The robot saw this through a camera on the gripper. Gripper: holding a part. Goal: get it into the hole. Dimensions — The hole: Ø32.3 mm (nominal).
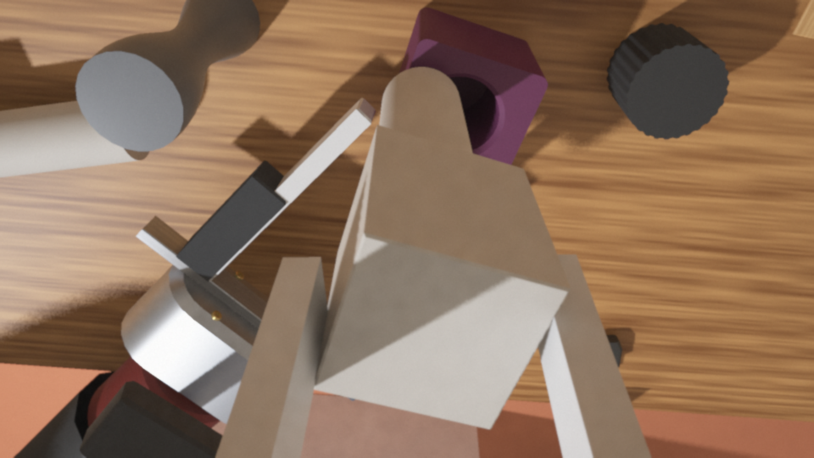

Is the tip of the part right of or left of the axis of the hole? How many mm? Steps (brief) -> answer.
Tip at (421, 106), hole at (458, 118)
Gap along the axis ≈ 3.8 mm
Pushed straight in, it lands at (421, 102)
Its miss has a component of 36.5 px left
Scale that way ≈ 2.57 px/mm
Offset = 36.5 / 2.57 = 14.2 mm
Answer: left, 14.2 mm
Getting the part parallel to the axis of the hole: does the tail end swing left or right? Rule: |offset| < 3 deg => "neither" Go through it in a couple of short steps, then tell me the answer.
Tip at (421, 106)
50 mm back along its center line: (424, 159)
If it were straight, that would be at (420, 166)
The difference has a component of 4.1 px right
At about 3.22 px/mm, that's 4.1 / 3.22 = 1.3 mm
Its tail end leans asin(1.3 / 50) = 1° that way, so its tip points left
Answer: neither
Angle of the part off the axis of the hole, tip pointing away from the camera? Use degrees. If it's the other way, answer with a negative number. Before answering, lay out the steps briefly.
Tip at (421, 106)
50 mm back along its center line: (424, 159)
If it were straight, that would be at (420, 166)
The difference has a component of 6.4 px closer to the camera
At about 2.88 px/mm, that's 6.4 / 2.88 = 2.2 mm
Its tail end leans asin(2.2 / 50) = 3° that way, so its tip points farther from the camera
Answer: 3
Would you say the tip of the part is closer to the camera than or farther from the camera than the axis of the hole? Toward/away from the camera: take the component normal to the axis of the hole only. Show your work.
Tip at (421, 106), hole at (458, 118)
Gap along the axis ≈ 3.8 mm
Pushed straight in, it lands at (421, 102)
Its miss has a component of 18.5 px closer to the camera
Scale that way ≈ 2.42 px/mm
Offset = 18.5 / 2.42 = 7.6 mm
Answer: closer
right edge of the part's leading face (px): (460, 102)
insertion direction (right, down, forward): [0.02, -0.55, 0.83]
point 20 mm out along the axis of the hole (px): (461, 139)
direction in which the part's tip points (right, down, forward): [0.00, -0.51, 0.86]
